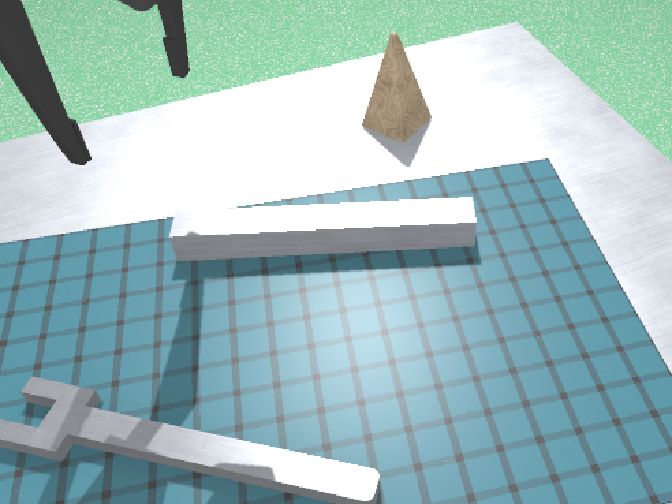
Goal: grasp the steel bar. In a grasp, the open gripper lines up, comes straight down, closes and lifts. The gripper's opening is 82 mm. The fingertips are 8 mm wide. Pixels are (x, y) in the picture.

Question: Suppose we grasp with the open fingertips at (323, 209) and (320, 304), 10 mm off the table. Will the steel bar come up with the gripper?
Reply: Yes.
